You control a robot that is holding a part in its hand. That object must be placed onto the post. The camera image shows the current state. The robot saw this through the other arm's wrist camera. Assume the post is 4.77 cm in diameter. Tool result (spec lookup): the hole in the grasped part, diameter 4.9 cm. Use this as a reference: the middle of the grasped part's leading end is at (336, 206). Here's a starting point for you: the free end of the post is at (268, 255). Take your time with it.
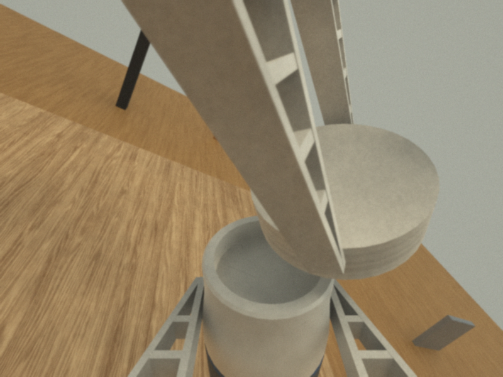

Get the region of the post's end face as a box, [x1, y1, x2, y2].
[204, 215, 332, 313]

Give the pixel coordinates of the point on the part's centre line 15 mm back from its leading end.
(335, 174)

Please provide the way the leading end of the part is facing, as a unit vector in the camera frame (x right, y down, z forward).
[0.22, 0.71, 0.66]

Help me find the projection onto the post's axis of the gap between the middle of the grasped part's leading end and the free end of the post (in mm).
18.0 mm

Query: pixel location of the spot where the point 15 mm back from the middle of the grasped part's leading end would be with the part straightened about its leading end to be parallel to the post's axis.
(344, 168)

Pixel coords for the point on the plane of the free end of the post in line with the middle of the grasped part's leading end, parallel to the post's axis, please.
(328, 244)

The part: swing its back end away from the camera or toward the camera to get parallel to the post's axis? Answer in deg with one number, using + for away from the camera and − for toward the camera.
14

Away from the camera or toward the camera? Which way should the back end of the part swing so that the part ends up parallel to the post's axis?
away

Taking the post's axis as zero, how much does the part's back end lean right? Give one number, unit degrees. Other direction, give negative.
-10

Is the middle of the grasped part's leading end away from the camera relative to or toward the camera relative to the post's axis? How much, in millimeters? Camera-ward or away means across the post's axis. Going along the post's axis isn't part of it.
away, 10.6 mm
